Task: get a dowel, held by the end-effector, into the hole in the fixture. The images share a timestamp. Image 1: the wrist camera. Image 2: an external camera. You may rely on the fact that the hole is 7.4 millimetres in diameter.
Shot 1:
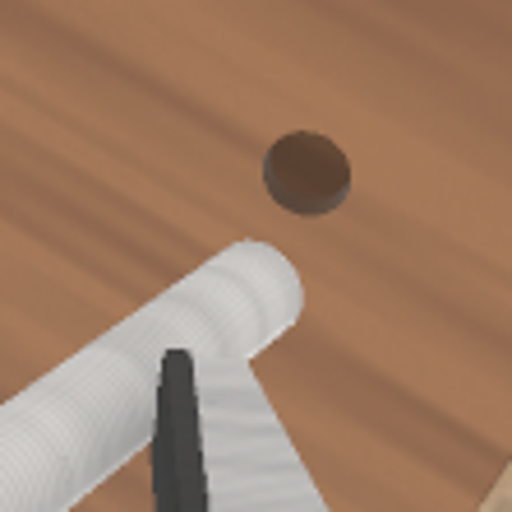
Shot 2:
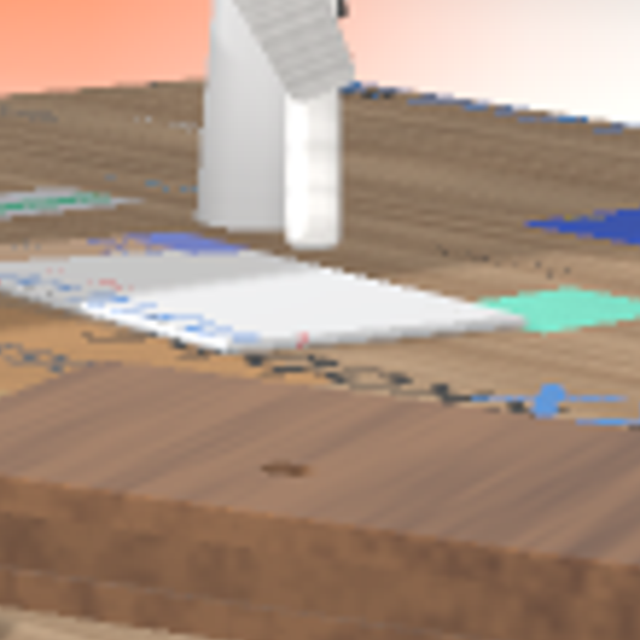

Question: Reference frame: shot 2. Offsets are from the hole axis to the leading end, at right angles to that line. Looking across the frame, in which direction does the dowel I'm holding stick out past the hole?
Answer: To the right.

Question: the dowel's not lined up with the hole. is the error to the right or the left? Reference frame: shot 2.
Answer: to the right

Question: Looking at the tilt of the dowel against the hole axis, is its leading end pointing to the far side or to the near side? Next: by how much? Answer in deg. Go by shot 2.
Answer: near side, 17.6°

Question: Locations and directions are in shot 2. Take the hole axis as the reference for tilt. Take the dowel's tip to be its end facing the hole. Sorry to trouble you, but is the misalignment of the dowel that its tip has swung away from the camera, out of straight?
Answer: No

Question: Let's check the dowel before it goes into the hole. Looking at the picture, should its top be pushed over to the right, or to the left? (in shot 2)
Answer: Right

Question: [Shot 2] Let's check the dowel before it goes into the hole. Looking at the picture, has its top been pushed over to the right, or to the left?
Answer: Left
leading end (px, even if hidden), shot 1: (263, 283)
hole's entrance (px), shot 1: (306, 173)
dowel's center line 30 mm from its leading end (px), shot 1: (29, 460)
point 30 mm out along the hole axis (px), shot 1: (259, 308)
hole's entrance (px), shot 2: (288, 469)
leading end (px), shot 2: (312, 246)
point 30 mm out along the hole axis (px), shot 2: (302, 236)
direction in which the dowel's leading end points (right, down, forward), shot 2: [-0.01, 0.99, -0.14]
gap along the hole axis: 28.7 mm
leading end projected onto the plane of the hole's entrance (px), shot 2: (299, 470)
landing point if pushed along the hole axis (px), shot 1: (307, 158)

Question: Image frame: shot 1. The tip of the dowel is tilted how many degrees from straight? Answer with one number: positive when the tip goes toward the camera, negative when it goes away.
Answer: +6.6°

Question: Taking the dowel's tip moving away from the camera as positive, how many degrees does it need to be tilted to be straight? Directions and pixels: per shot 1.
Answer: 6.6°

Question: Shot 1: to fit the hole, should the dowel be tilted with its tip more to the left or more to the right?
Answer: left

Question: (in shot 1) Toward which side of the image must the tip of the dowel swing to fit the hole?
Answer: Left

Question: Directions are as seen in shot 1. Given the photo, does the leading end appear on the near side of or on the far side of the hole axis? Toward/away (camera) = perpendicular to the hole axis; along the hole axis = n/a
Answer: near side
